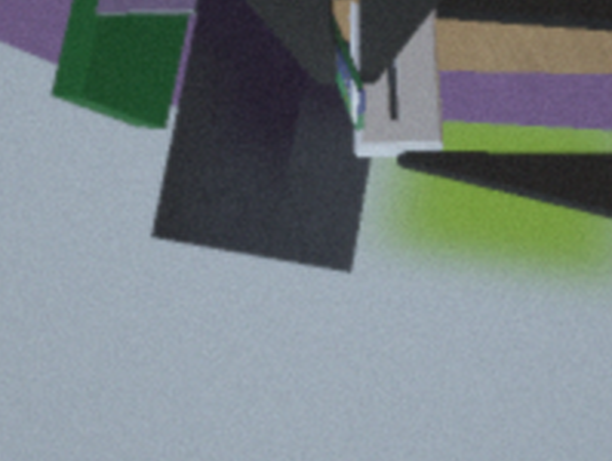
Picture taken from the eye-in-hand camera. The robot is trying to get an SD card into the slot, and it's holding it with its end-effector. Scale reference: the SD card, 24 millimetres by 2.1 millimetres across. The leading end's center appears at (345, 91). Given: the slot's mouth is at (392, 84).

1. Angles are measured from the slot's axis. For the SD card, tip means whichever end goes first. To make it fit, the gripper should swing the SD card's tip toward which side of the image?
Left
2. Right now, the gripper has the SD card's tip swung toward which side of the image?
Right
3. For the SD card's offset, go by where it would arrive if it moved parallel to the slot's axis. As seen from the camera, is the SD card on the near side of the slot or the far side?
near
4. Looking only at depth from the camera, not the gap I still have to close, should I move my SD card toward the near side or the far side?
Toward the far side.
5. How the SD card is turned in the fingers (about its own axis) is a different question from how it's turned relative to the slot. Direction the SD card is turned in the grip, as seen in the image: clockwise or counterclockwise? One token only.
counterclockwise
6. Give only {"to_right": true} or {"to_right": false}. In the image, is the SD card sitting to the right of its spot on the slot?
{"to_right": false}
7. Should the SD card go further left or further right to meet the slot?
right
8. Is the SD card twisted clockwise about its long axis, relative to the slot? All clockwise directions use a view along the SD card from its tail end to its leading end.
No
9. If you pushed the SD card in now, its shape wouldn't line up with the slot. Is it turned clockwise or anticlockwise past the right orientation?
It's turned anticlockwise past it.
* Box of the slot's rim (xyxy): [386, 49, 399, 120]
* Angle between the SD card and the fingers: 0 degrees
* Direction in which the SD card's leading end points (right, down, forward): [0.02, 0.20, 0.98]
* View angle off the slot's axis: 18 degrees
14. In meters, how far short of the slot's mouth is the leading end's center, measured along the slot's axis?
Can't tell exactly from this far: probably 0.0270 to 0.0540 m. A closer look would settle it.
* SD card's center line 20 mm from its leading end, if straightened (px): (347, 68)
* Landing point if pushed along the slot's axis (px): (340, 129)
